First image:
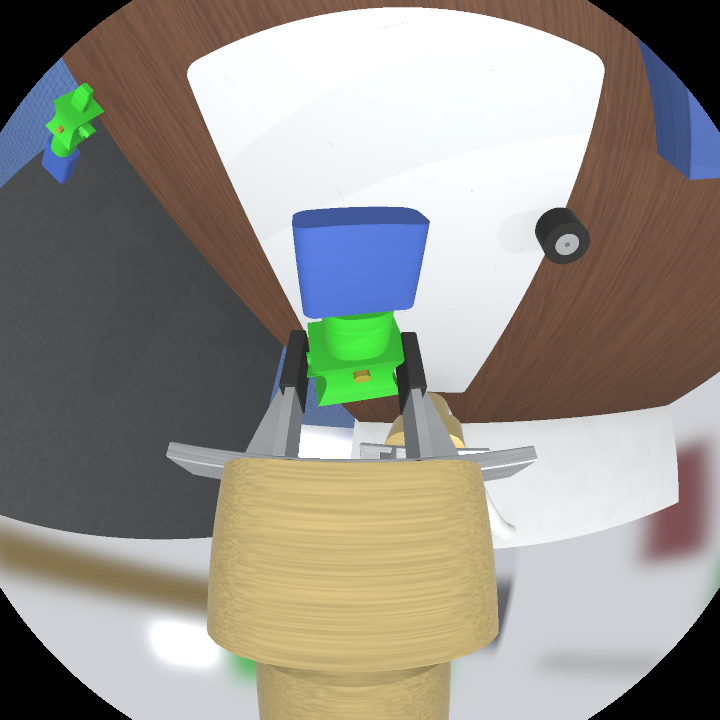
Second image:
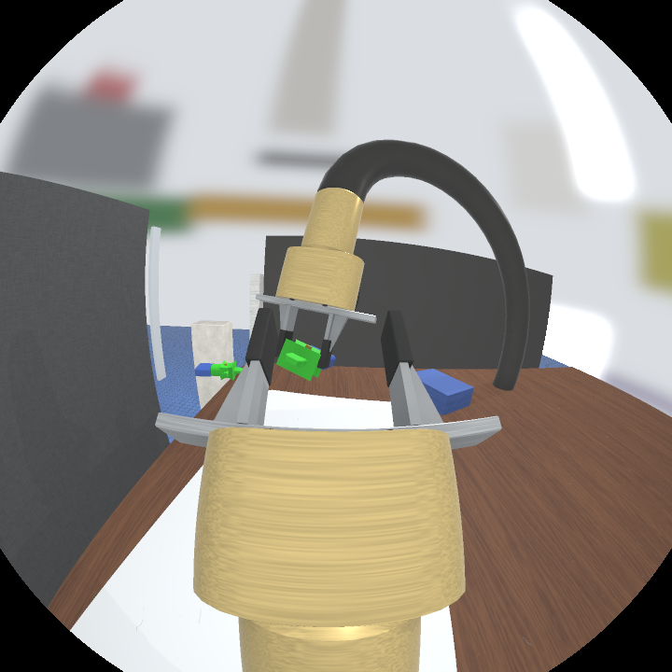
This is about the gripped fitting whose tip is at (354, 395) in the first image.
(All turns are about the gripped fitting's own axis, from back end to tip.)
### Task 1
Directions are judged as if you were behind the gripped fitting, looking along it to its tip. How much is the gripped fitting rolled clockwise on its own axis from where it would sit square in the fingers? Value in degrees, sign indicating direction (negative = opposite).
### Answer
-10.8
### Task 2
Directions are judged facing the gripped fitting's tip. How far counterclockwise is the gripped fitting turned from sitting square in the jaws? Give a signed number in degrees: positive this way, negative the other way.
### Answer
-10.8
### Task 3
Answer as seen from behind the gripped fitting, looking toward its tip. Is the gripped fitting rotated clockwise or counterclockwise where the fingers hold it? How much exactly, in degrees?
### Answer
counterclockwise, 10.8°
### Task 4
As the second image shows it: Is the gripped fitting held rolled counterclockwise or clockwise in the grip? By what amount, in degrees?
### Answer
clockwise, 10.8°
